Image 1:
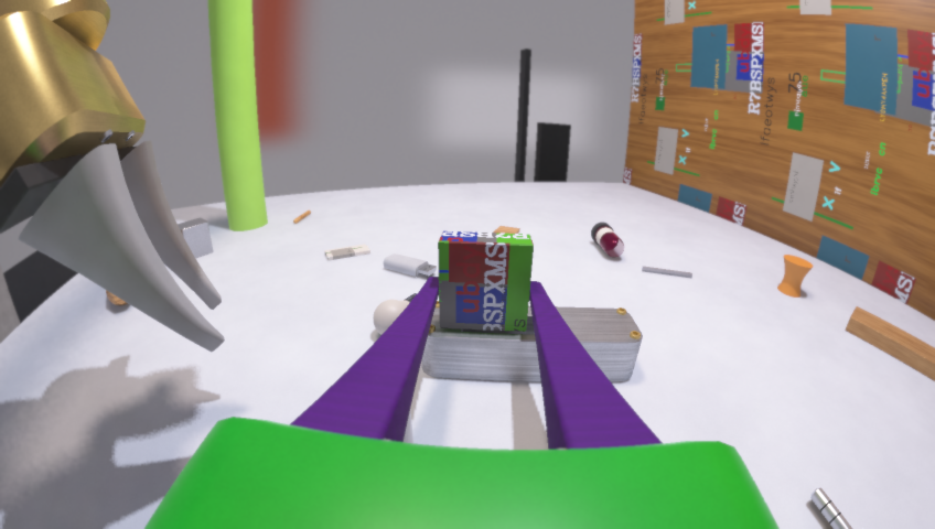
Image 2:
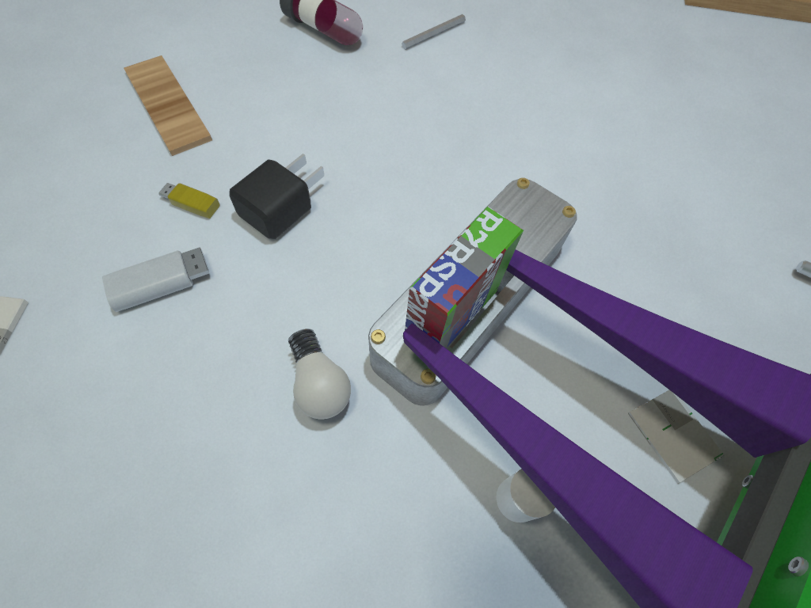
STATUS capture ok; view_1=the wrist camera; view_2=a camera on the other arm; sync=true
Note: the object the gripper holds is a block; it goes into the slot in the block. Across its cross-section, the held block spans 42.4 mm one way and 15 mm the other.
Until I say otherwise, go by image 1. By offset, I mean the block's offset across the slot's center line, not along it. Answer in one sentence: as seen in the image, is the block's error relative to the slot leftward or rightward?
Its error is leftward.
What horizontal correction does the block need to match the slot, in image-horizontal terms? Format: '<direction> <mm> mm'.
right 12.1 mm
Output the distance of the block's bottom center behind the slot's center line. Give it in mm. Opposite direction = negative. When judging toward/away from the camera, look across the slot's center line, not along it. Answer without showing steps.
-0.8
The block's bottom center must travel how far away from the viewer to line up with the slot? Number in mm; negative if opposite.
0.8
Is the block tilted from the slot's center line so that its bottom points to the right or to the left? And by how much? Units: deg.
0°
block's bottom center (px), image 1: [483, 322]
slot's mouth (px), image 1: [507, 324]
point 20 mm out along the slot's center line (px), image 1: [509, 288]
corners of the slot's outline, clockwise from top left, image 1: [463, 313], [549, 316], [553, 335], [460, 331]
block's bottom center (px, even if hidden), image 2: [451, 316]
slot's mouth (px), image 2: [467, 296]
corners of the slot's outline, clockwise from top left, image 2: [481, 249], [516, 273], [452, 348], [416, 321]
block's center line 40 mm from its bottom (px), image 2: [466, 266]
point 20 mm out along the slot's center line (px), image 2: [475, 271]
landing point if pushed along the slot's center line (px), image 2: [451, 317]
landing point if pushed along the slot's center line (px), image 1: [483, 323]
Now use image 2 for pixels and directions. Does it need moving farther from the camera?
Yes.
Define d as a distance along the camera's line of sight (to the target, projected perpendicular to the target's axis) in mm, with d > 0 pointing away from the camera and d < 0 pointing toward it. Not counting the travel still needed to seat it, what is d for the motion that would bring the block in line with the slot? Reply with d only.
11.4
